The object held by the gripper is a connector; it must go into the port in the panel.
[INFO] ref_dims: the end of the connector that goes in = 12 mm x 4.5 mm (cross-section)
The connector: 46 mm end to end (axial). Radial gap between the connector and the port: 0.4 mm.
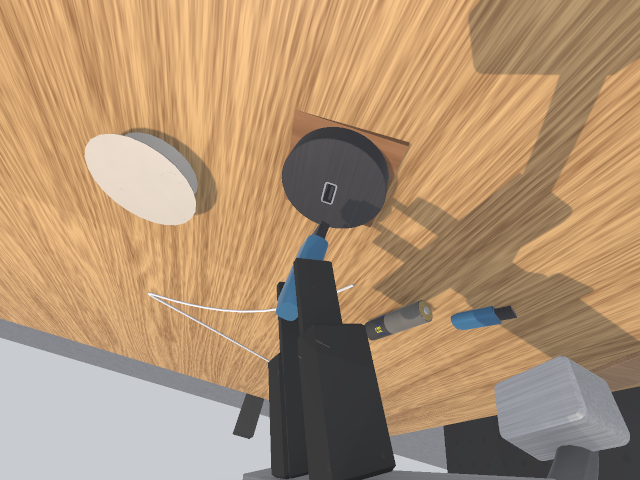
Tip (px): (320, 229)
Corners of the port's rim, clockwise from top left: (326, 183), (335, 186), (330, 203), (322, 200)
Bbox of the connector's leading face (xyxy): [311, 219, 330, 238]
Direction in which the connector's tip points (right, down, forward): [0.25, -0.68, 0.68]
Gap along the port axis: 28 mm
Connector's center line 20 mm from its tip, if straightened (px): (308, 259)
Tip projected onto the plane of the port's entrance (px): (334, 195)

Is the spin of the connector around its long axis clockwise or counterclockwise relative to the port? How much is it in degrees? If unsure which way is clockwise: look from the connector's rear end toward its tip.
14° clockwise

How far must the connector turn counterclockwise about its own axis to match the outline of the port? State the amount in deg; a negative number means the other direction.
+14

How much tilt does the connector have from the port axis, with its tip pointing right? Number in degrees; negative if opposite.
0

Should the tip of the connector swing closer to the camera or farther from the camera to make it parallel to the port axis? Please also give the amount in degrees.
0°
